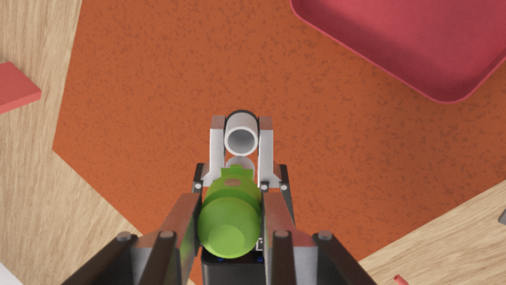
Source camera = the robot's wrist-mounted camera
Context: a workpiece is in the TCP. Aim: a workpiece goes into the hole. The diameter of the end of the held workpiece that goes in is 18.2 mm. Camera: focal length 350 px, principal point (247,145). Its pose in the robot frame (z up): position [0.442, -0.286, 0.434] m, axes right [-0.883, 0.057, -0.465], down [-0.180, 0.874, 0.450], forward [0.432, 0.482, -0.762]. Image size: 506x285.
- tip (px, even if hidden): (240,168)
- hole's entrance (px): (241,141)
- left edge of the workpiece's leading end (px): (226,167)
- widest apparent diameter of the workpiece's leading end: 28 px
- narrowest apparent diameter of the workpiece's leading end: 25 px
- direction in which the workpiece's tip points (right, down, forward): [0.06, -0.35, 0.93]
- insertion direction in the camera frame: [0.01, -0.46, 0.89]
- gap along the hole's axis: 25 mm
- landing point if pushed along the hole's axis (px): (241,149)
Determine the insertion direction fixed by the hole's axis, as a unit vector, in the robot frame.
[0.46, 0.02, -0.89]
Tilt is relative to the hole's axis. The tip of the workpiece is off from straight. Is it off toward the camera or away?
away
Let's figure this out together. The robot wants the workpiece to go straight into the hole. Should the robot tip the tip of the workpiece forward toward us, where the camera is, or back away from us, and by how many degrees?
Forward toward us, 7 degrees.
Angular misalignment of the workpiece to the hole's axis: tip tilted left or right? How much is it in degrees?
right, 3°
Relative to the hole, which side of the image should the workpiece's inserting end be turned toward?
Left
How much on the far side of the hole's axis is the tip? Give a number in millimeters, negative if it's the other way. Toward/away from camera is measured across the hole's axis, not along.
6
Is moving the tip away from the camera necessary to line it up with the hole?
no
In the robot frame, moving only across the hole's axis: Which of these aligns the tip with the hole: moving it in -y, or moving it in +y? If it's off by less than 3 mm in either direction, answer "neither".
-y
